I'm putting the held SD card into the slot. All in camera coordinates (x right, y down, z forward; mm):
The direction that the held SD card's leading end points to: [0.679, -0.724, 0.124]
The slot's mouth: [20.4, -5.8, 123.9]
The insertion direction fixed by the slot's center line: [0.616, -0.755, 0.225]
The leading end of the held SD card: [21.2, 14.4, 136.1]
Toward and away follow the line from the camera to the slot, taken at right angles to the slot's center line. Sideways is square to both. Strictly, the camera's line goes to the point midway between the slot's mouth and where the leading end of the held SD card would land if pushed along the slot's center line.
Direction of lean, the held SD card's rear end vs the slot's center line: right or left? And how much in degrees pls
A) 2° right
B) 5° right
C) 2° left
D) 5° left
D
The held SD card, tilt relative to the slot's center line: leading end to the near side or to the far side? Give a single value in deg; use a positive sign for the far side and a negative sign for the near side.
-5
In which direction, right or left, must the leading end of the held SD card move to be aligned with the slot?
left
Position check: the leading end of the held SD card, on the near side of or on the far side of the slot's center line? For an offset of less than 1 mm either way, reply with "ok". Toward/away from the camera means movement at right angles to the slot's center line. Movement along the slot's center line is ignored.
far side
